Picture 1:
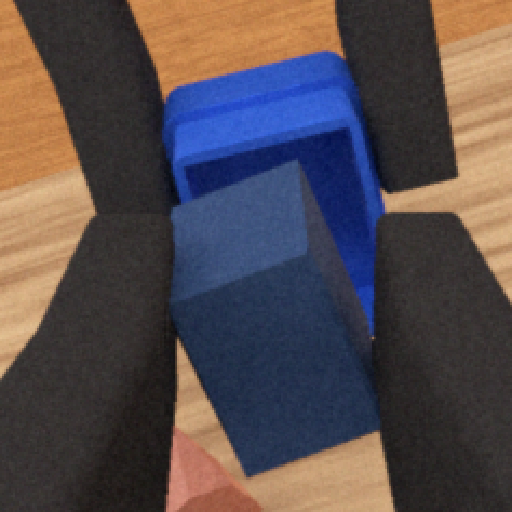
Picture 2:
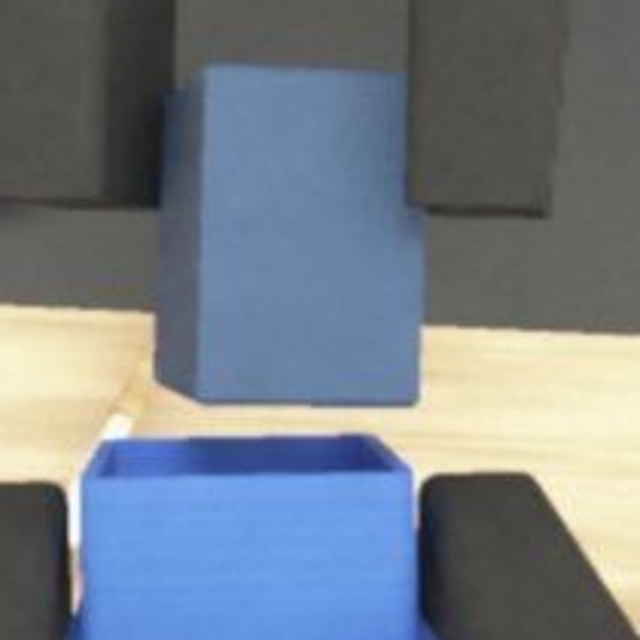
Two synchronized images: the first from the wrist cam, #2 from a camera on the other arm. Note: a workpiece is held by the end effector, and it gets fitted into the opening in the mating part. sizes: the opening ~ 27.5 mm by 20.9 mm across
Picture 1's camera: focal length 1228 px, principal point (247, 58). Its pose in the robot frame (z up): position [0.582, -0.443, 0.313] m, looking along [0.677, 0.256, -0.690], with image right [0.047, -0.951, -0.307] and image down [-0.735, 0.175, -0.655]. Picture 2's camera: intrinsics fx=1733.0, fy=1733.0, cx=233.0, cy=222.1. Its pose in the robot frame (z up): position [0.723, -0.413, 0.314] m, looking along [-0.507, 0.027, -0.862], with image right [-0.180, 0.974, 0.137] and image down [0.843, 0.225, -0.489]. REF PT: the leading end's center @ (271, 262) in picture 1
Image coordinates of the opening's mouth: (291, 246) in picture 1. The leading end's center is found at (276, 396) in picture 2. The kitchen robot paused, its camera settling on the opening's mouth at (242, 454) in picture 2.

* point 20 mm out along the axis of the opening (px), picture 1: (306, 324)
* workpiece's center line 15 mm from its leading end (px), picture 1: (274, 323)
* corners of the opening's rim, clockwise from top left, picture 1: (183, 166), (349, 126), (394, 321), (236, 359)
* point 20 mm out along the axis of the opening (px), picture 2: (237, 196)
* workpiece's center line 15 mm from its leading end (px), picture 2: (281, 202)
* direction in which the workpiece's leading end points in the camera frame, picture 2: [-0.03, 1.00, -0.03]
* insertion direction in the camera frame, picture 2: [0.02, 1.00, -0.03]
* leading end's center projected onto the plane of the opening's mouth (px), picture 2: (277, 454)
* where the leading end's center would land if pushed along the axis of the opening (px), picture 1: (268, 246)
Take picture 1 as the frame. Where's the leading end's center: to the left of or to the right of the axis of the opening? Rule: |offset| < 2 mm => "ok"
left
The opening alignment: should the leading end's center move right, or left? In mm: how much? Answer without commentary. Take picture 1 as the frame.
3 mm right
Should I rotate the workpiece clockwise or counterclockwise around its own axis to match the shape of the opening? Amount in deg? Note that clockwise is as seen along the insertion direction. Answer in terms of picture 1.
9° clockwise
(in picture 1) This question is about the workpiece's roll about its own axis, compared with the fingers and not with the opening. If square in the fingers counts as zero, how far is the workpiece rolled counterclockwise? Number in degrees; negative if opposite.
23
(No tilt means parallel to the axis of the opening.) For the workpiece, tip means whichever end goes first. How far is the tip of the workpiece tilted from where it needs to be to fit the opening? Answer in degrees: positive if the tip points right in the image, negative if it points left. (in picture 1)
+3°
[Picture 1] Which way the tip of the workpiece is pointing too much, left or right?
It points too much to the right.
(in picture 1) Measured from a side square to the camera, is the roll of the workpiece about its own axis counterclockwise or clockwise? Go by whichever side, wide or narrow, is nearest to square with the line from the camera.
counterclockwise
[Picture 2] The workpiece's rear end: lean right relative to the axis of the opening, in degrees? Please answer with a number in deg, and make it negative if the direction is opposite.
3
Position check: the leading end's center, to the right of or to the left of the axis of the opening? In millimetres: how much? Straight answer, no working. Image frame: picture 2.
3 mm right
